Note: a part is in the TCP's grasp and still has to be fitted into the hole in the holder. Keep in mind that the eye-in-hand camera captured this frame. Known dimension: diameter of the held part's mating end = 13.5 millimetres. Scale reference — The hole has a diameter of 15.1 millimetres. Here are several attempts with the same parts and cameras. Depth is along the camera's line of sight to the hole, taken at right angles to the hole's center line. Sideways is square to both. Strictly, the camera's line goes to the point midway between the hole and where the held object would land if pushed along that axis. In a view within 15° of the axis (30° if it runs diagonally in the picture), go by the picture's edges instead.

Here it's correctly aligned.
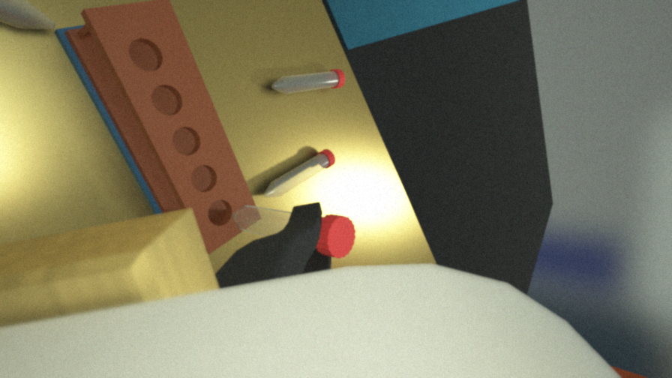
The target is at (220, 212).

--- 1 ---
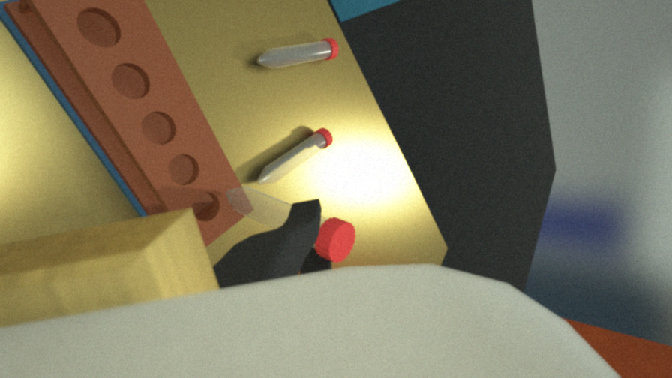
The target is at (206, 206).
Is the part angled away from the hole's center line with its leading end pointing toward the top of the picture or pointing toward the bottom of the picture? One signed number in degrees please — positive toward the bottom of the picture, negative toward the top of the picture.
-10
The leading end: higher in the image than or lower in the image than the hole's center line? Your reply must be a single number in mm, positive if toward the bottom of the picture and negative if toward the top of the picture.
-8.7
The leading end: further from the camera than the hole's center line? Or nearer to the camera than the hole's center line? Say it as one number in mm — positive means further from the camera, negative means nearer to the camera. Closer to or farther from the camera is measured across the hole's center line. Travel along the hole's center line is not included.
9.7

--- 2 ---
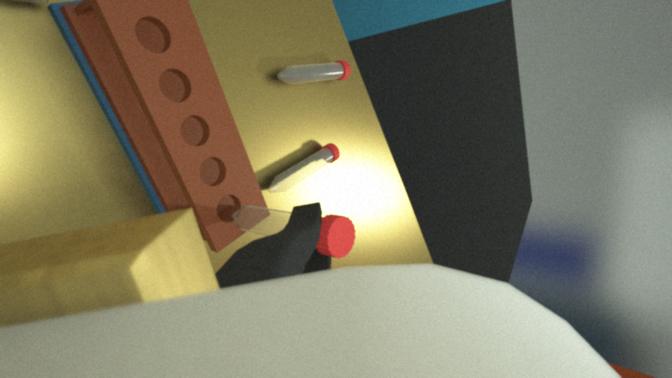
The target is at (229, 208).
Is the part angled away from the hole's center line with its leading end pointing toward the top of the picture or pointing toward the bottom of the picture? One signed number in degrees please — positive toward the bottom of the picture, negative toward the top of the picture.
0
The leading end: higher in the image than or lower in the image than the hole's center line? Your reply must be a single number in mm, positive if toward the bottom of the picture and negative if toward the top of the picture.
3.2
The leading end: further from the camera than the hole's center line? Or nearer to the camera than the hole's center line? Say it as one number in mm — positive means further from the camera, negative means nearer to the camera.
4.0

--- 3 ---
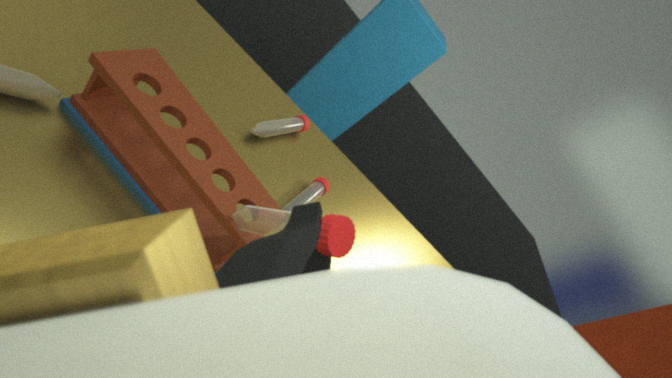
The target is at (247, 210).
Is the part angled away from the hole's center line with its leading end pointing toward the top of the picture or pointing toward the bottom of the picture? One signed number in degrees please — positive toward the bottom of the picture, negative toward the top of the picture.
-24
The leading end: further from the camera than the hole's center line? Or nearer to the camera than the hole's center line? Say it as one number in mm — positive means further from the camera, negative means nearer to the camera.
-11.6

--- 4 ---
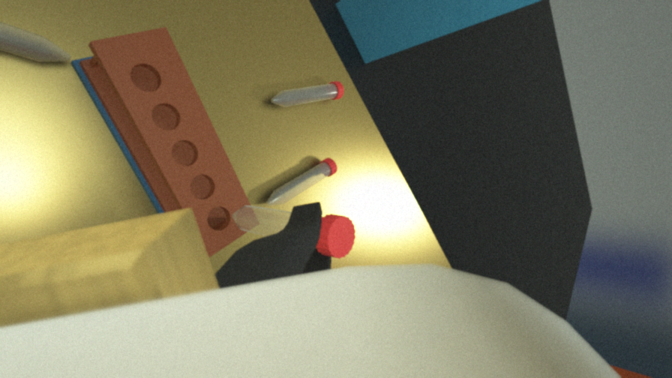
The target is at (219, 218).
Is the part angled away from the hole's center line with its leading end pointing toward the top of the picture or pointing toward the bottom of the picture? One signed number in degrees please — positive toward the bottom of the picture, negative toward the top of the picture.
-2
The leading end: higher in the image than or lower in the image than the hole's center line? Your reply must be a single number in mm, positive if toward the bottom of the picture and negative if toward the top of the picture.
-2.9
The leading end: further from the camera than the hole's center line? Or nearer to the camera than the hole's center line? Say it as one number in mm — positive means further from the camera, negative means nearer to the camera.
-5.2

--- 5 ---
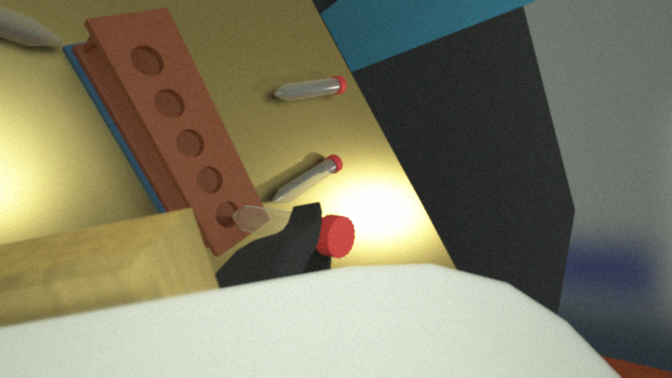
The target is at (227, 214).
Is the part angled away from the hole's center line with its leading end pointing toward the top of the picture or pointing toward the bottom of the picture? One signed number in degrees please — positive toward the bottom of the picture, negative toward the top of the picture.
-6
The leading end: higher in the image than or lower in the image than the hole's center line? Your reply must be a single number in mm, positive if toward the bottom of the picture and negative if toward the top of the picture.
0.6
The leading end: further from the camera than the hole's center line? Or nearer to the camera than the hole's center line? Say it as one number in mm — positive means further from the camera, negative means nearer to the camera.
-1.7
